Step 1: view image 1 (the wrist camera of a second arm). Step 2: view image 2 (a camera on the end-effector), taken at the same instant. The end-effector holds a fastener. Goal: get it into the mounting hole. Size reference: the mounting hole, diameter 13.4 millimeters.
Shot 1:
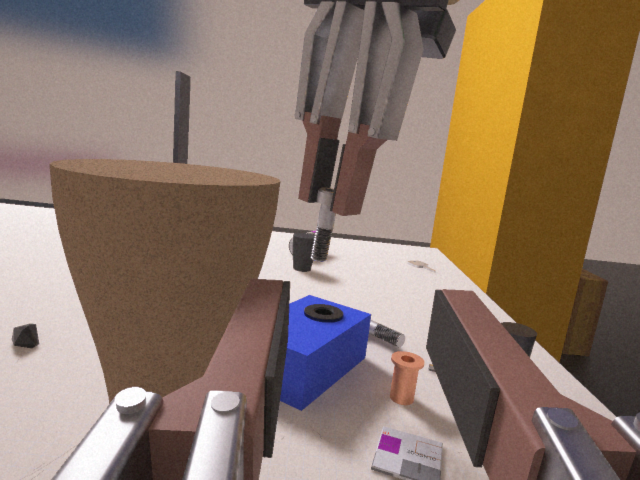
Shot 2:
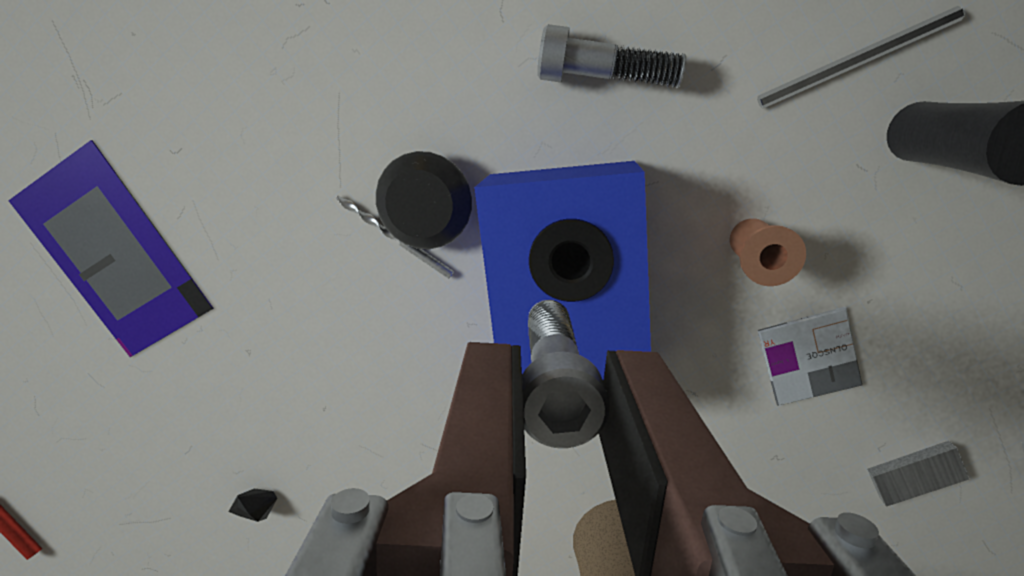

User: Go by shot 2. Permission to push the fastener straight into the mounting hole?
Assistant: No. Tilt the fastener's back end 7 deg left, pivoting on its tip. Move the fastener 5 mm right and 6 mm to the near side. Then push it straight in.
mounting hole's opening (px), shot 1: (323, 311)
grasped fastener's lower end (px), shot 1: (318, 258)
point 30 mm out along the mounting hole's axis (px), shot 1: (328, 272)
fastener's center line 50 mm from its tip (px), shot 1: (332, 191)
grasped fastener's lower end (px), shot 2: (548, 318)
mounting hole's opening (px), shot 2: (570, 262)
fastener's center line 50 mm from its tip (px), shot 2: (564, 411)
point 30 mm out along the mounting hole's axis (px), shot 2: (569, 289)
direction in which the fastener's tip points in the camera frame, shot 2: [0.00, -0.33, 0.95]
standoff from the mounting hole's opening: 39 mm
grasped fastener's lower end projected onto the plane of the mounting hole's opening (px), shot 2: (554, 277)
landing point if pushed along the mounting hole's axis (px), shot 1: (313, 310)
